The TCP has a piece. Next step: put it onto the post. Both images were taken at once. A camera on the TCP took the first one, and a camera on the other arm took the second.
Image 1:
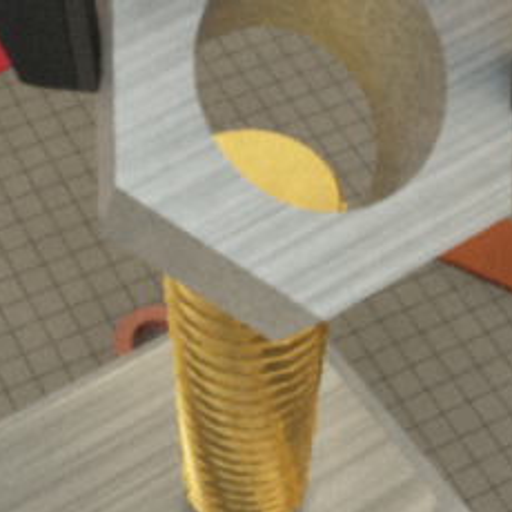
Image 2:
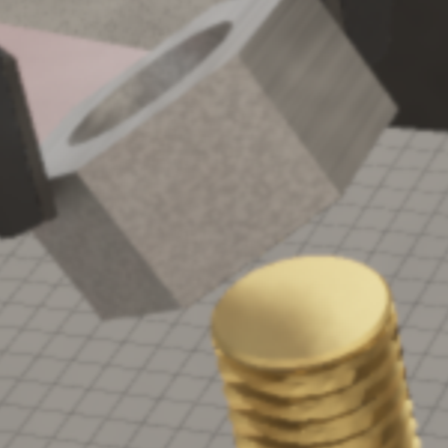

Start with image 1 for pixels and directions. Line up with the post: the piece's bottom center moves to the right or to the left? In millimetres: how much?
left, 2.2 mm
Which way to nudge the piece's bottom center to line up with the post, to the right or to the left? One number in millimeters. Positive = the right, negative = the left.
-2.2
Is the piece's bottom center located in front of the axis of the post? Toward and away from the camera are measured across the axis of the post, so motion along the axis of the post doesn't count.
yes
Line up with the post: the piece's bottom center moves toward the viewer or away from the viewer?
away
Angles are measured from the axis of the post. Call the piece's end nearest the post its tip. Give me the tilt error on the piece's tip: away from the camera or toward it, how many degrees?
Away from the camera, 28°
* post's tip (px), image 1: [252, 196]
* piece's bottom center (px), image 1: [272, 141]
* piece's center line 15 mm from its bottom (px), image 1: [309, 96]
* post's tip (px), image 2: [300, 306]
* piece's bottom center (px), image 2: [250, 216]
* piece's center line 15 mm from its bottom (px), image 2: [176, 118]
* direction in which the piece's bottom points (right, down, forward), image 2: [0.55, 0.76, 0.34]
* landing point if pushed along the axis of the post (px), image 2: [268, 303]
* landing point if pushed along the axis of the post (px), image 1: [268, 221]
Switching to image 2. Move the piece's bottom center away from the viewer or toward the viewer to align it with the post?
toward
